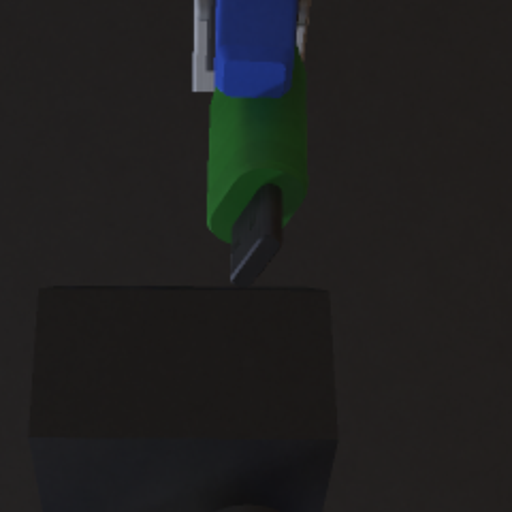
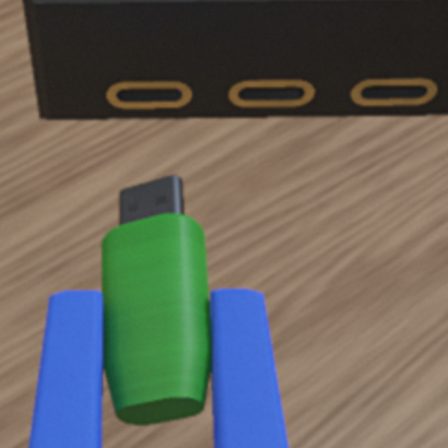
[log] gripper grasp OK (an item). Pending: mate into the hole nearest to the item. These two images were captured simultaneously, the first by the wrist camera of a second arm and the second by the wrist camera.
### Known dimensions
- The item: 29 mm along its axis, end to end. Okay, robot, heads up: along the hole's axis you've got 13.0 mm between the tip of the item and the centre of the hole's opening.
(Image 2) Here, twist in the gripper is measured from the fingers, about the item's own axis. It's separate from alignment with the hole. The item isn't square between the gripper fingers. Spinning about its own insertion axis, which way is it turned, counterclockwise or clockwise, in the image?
counterclockwise
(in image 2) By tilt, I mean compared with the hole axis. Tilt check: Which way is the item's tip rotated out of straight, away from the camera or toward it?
The tip is rotated 2° toward the camera.
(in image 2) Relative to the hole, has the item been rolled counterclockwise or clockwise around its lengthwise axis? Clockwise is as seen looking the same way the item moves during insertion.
counterclockwise
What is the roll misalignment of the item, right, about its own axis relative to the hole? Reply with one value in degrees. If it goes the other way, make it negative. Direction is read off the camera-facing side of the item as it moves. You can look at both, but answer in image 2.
-23
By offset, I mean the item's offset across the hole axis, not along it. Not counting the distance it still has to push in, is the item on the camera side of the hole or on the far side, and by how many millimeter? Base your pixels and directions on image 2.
On the far side, 1.5 mm.
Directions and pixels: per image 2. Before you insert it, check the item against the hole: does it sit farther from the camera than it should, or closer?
Farther
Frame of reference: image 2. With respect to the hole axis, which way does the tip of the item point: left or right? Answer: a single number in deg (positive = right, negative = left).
-2
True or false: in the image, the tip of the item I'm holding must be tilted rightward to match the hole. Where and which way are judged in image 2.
True
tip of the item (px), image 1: (255, 263)
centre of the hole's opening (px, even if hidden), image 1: (243, 373)
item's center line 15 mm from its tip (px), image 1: (256, 150)
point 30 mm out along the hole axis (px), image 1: (238, 132)
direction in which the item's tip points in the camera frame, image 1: [-0.03, 0.88, -0.48]
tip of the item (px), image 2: (150, 185)
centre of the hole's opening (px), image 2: (149, 94)
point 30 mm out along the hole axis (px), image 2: (151, 302)
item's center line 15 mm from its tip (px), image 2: (154, 294)
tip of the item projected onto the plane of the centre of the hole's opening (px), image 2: (149, 102)
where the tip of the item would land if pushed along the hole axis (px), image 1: (259, 373)
